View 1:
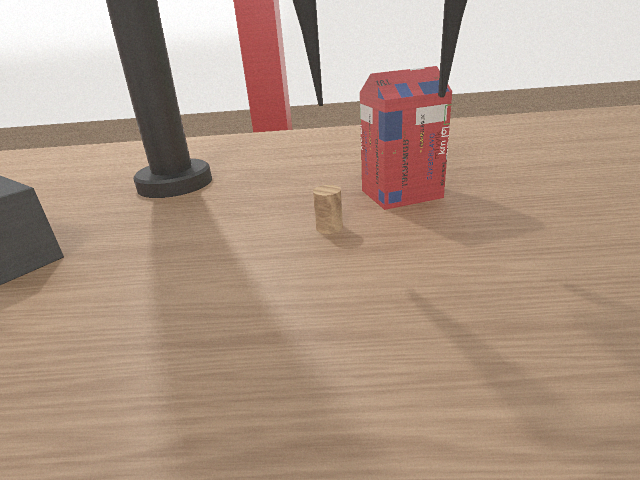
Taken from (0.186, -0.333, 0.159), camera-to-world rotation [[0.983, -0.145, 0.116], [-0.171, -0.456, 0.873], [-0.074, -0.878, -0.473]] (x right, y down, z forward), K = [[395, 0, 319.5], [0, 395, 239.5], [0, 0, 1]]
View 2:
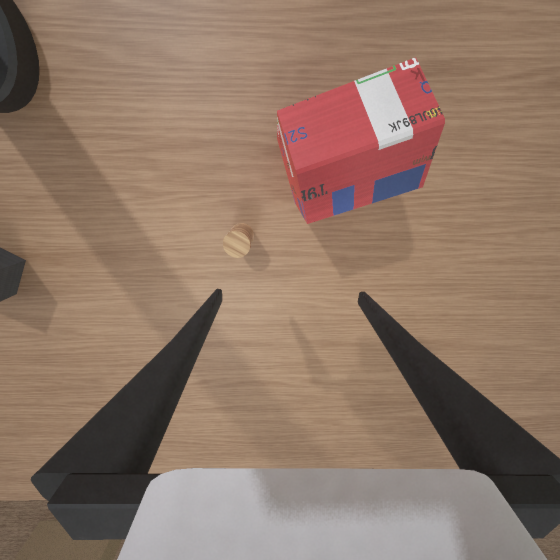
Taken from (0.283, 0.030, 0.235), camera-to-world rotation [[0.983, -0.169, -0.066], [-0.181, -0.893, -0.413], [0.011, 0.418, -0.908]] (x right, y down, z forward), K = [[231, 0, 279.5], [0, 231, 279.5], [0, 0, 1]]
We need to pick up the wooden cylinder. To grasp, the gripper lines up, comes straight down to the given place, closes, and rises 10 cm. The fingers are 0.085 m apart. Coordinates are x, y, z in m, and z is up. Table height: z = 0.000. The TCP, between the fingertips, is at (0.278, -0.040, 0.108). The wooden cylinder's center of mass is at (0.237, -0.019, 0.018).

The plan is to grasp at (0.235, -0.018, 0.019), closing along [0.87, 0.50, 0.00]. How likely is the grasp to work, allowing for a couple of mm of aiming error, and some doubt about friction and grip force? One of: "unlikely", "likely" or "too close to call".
likely
